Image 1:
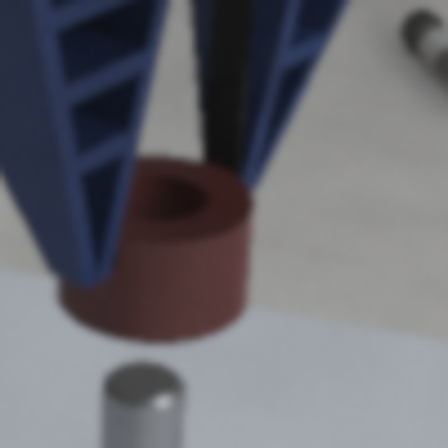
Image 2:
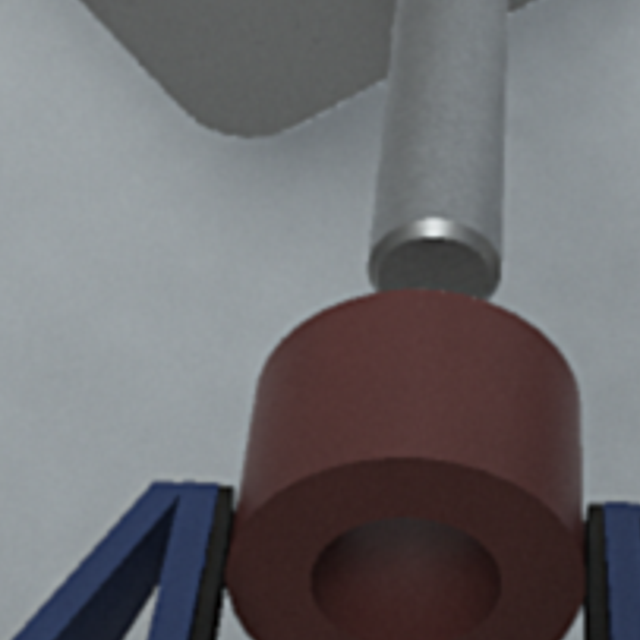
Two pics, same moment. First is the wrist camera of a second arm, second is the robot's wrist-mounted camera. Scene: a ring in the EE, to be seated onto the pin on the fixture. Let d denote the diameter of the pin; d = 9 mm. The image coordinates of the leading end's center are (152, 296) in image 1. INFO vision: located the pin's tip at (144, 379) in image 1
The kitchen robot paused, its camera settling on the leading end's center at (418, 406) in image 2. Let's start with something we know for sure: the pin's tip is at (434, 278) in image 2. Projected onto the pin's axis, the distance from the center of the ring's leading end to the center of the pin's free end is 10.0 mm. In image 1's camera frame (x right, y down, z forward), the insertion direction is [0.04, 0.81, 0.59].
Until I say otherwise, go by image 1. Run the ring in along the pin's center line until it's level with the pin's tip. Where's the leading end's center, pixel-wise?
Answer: (148, 378)
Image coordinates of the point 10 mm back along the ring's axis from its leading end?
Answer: (155, 210)
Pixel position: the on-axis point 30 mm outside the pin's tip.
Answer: (154, 121)
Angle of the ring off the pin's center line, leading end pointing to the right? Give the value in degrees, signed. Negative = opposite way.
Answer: 0.1
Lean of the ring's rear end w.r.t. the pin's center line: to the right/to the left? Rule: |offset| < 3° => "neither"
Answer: neither
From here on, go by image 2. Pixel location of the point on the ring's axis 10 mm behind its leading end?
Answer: (407, 558)
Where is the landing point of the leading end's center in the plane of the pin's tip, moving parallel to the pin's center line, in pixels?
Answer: (427, 276)
